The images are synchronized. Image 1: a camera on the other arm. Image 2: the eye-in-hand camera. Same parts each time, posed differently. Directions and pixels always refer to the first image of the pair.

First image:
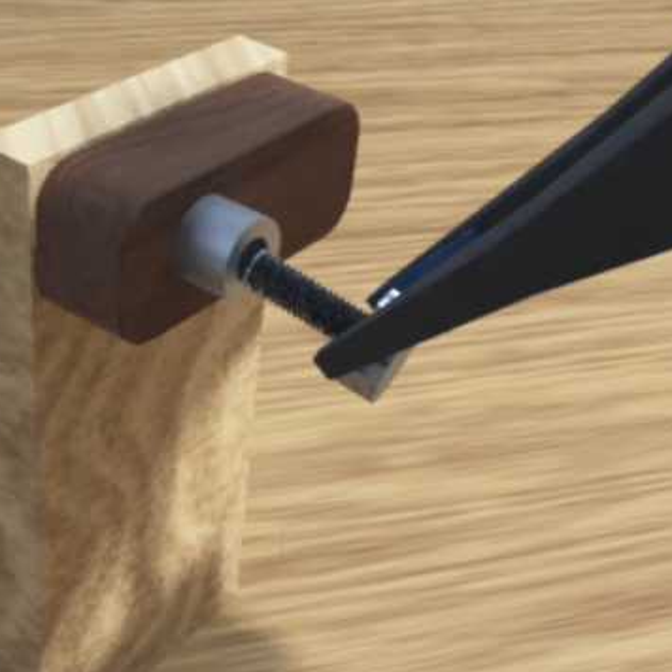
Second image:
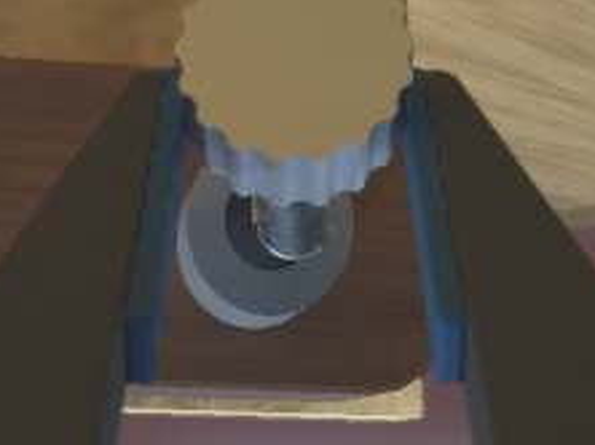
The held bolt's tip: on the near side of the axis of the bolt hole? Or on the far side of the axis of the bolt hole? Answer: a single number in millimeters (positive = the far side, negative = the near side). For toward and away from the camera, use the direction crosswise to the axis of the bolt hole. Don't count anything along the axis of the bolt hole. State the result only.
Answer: -1.9
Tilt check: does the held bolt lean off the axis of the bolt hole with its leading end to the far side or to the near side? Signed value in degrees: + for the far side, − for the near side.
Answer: -16
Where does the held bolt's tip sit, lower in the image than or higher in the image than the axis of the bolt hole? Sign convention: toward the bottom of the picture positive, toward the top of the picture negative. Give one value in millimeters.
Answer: 1.0
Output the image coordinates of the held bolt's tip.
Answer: (253, 267)
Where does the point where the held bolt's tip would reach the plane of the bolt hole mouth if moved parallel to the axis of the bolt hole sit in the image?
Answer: (245, 263)
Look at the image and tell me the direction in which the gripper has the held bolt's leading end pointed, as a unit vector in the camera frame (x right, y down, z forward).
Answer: [-0.84, -0.53, 0.15]

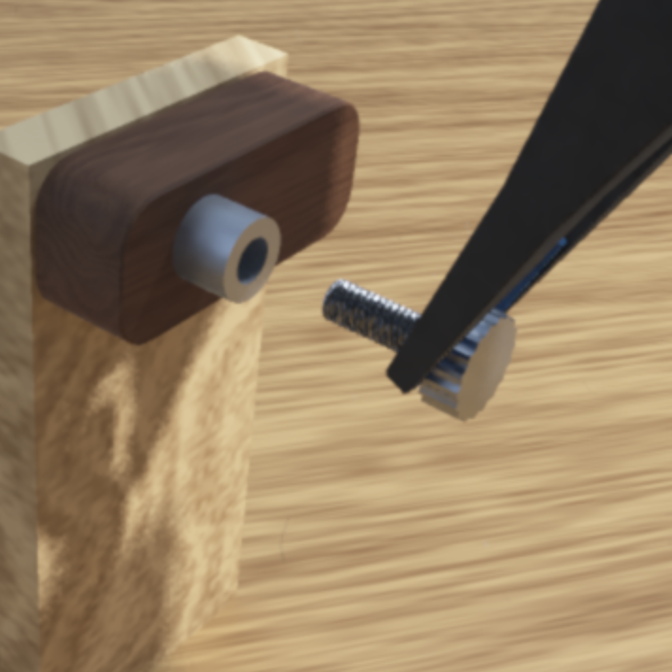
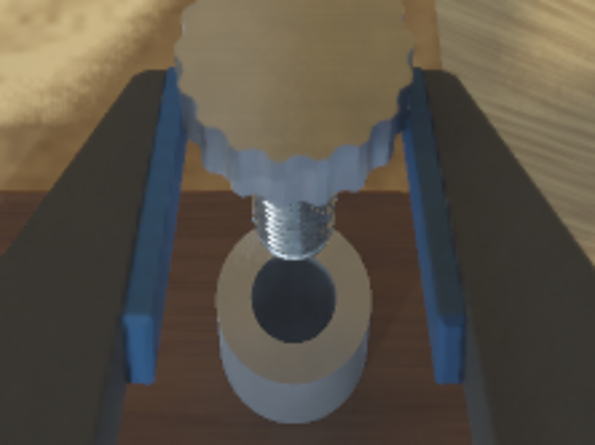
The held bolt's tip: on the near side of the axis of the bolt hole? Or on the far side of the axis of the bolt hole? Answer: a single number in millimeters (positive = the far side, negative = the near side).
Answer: -0.1
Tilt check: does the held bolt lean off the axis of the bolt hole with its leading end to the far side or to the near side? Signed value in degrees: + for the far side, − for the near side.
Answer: 0
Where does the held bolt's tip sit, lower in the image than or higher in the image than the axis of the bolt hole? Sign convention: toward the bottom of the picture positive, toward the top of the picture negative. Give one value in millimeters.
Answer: 0.1
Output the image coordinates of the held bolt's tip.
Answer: (333, 298)
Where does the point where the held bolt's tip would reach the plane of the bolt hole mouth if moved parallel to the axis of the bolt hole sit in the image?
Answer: (252, 261)
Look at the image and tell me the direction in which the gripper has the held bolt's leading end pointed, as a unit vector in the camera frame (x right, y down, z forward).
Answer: [-0.80, -0.42, 0.43]

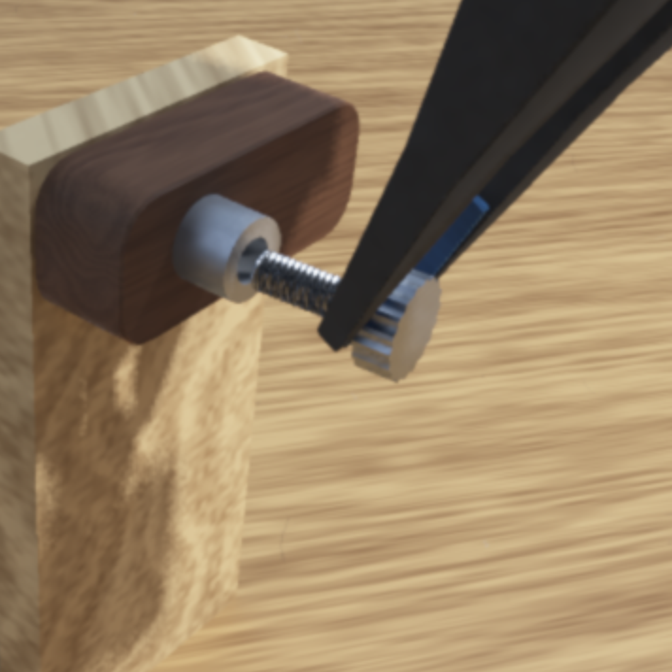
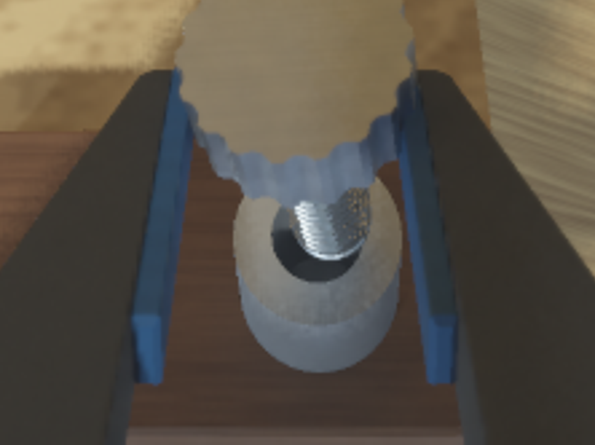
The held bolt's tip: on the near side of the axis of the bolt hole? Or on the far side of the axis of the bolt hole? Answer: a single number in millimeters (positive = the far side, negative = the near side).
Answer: -1.2
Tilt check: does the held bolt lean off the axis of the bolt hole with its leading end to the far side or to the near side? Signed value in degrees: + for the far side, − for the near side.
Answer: -4
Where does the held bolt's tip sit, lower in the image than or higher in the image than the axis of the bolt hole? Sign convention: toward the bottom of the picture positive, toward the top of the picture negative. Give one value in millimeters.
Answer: 0.8
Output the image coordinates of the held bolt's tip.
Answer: (261, 270)
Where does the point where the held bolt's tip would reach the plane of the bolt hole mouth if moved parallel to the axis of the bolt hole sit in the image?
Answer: (247, 263)
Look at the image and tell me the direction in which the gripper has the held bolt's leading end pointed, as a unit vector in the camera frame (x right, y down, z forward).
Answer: [-0.85, -0.38, 0.37]
